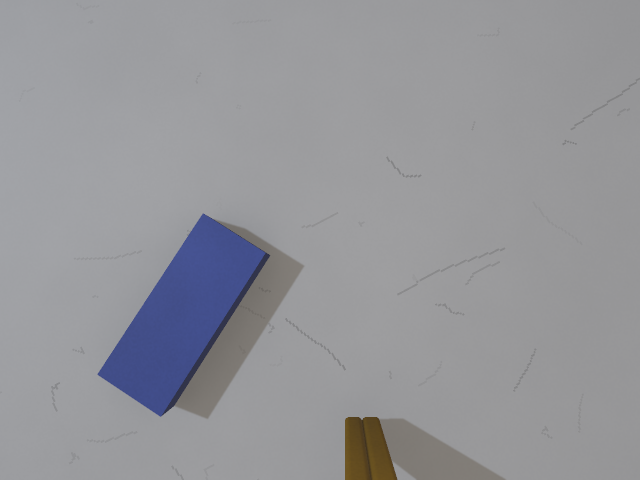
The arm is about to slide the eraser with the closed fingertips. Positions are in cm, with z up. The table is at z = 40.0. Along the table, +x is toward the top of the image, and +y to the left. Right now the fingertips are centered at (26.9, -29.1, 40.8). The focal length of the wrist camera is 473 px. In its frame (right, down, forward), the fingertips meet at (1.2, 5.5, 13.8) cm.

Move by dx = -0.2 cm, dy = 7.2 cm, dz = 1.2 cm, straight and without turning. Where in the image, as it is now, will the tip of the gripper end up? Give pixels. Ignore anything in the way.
(96, 449)

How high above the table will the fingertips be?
2.0 cm

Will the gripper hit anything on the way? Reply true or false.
false

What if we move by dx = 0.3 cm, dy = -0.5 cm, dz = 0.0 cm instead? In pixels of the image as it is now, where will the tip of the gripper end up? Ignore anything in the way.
(377, 419)
